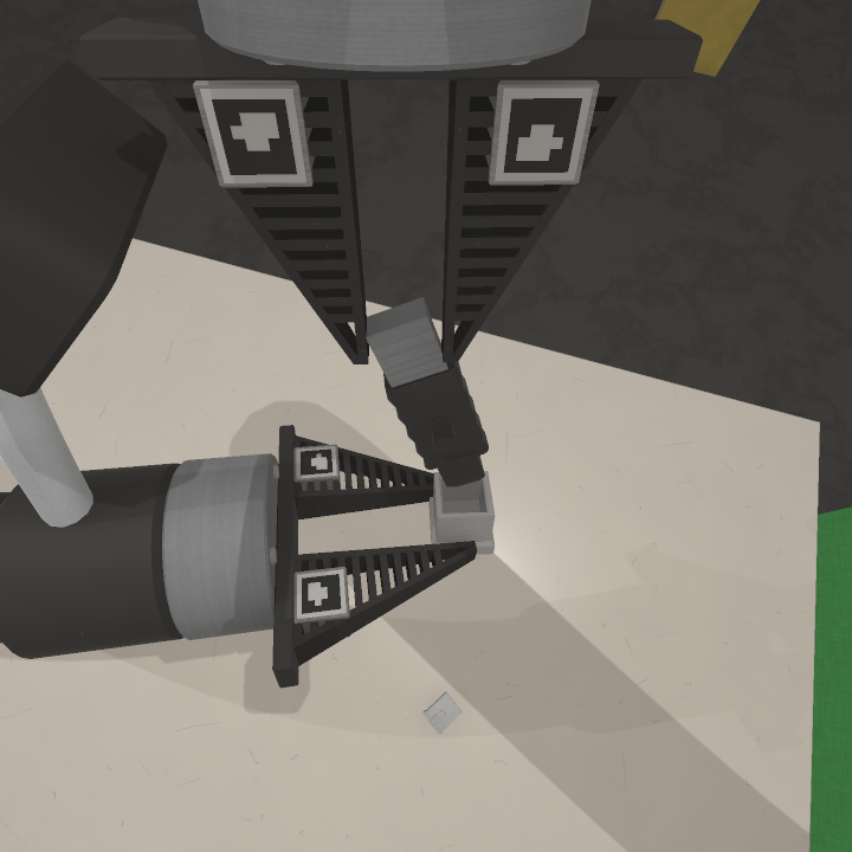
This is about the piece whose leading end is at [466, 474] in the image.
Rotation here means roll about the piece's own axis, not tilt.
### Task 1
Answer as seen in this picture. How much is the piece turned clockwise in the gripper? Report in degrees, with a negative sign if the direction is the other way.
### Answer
-5
